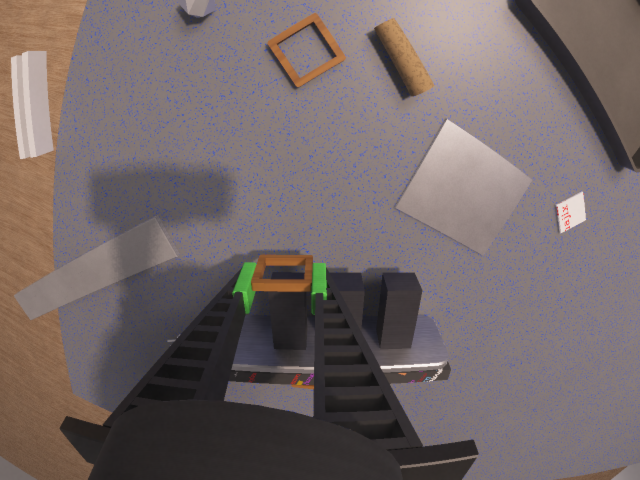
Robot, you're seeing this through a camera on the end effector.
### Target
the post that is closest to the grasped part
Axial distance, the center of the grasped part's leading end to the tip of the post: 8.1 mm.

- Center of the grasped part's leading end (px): (284,276)
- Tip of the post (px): (287,281)
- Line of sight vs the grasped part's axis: 59°
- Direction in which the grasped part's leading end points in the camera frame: [0.00, 0.90, 0.43]
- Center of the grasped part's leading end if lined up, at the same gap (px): (287,268)
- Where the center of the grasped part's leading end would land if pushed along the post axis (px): (284,289)
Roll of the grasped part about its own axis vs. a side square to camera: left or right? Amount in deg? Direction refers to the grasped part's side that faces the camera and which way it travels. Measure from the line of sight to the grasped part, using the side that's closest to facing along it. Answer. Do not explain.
7° left
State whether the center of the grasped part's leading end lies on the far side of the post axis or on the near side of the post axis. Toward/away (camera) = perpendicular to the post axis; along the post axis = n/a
Near side
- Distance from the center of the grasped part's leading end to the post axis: 8.3 mm
